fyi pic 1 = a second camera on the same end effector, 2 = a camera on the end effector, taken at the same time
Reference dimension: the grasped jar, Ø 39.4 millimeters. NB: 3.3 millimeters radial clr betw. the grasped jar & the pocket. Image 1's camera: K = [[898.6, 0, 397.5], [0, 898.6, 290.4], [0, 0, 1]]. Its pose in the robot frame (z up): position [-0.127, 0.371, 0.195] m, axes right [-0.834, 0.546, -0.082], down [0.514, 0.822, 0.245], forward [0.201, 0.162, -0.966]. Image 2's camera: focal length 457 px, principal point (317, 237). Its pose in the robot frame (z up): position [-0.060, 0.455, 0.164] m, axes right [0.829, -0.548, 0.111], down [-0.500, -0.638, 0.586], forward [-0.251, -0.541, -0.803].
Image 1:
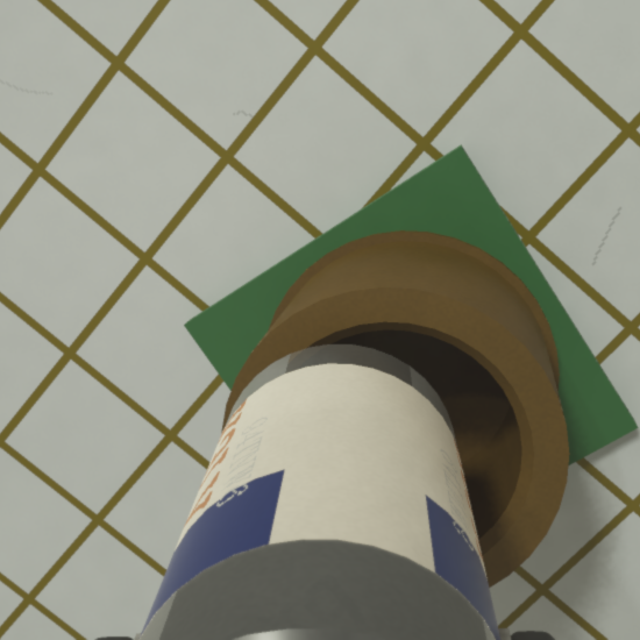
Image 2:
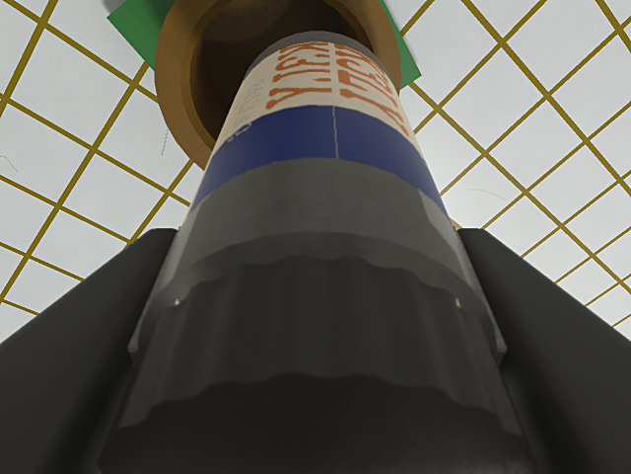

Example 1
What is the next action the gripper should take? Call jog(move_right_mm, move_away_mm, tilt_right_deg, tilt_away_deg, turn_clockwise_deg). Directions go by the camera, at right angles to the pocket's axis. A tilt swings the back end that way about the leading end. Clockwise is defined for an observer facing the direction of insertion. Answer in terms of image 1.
jog(9.1, 1.5, -6, 2, 0)
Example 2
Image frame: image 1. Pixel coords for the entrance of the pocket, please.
(392, 456)
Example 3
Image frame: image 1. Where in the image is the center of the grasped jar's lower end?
(340, 450)
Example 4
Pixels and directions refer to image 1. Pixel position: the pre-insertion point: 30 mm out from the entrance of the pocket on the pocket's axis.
(374, 543)
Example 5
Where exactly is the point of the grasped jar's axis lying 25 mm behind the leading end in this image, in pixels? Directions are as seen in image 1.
(334, 522)
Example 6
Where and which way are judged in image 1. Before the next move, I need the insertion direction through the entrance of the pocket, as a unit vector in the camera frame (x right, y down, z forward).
[0.08, -0.24, 0.97]
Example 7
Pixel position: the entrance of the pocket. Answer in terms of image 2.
(281, 91)
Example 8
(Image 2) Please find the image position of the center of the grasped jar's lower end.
(317, 113)
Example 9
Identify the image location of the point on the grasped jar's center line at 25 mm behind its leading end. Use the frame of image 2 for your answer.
(317, 158)
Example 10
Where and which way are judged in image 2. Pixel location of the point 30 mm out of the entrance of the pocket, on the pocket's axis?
(288, 140)
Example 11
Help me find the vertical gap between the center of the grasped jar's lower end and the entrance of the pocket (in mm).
6
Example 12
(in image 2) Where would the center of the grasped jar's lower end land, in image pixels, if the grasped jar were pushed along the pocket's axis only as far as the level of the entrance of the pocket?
(314, 104)
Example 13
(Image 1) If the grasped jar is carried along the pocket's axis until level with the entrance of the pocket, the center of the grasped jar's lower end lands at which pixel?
(345, 435)
